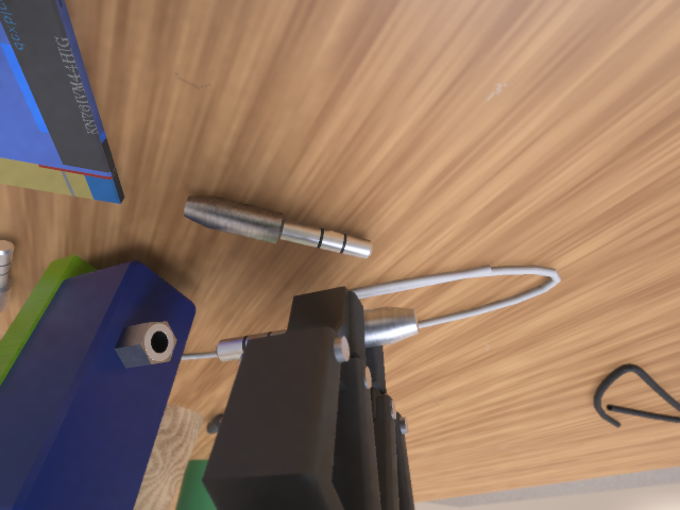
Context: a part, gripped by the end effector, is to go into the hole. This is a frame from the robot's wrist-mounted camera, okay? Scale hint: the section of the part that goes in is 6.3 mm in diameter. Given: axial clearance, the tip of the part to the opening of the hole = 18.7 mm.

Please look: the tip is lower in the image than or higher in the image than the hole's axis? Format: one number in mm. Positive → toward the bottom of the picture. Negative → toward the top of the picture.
+5.4

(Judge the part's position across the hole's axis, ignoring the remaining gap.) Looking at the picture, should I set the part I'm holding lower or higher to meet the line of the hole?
higher

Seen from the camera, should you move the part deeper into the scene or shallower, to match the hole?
Shallower

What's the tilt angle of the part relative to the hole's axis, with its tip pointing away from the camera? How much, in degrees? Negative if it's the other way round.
-5

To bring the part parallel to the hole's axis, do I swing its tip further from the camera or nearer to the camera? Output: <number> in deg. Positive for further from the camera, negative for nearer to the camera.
+5

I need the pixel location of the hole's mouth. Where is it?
[159, 342]

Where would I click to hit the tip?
[220, 350]

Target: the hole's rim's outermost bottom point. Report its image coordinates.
[160, 353]

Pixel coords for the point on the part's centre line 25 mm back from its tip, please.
[299, 338]

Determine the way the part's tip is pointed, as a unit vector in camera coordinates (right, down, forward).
[-0.95, 0.19, 0.24]

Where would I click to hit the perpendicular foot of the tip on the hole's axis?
[210, 333]

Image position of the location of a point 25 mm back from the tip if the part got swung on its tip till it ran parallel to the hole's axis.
[295, 339]

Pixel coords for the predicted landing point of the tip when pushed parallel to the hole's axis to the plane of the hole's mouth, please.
[170, 358]
